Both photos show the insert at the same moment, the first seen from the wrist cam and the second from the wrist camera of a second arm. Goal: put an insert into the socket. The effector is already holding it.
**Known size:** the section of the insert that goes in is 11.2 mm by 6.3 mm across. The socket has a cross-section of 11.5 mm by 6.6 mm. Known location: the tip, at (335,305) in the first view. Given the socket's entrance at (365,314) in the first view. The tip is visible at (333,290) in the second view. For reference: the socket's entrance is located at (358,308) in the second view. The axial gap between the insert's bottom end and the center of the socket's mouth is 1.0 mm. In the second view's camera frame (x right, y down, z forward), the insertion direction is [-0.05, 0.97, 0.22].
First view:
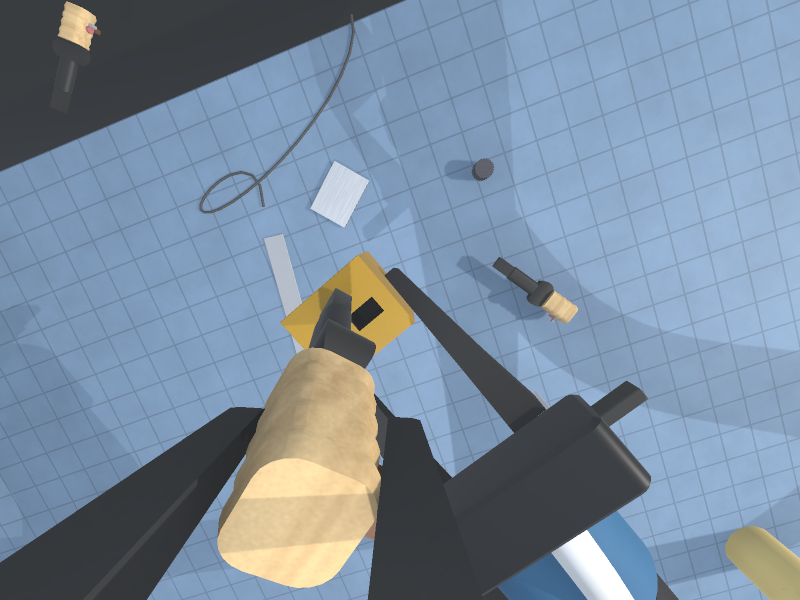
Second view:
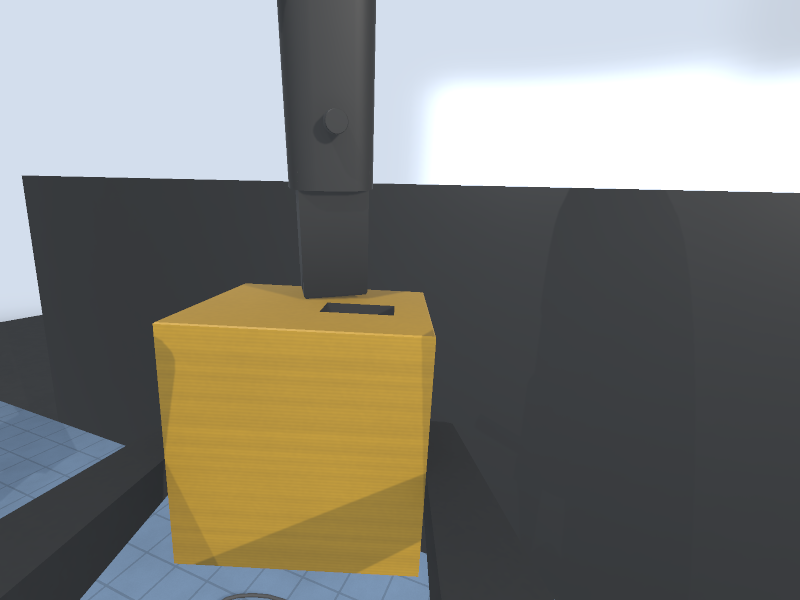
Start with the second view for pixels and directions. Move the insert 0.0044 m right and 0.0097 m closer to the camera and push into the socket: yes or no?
No. Tilt the insert's rear end 11 deg farther from the camera, pivoting on its tip. Turn it 19 deg clockwise, as seen from its rear end. Then make that move, and guide it straight in.

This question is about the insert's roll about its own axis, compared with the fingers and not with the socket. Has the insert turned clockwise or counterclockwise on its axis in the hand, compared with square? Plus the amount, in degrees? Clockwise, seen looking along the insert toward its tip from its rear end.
clockwise, 28 deg

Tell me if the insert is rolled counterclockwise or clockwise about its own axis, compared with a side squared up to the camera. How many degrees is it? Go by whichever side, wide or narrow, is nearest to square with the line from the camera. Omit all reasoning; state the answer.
counterclockwise, 9 deg
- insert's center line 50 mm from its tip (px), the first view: (324,374)
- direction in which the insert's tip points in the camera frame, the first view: [-0.09, -0.31, 0.95]
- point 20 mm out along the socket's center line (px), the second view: (362,179)
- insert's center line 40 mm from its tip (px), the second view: (327,31)
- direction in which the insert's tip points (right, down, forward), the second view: [-0.04, 0.92, 0.39]
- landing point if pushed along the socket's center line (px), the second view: (333,295)
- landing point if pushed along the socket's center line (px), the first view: (336,304)

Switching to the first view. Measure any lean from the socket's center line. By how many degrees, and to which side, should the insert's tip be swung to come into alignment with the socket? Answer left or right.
7 degrees, right

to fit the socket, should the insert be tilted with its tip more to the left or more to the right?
right

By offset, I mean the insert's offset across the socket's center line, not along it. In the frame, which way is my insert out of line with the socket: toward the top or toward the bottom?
top
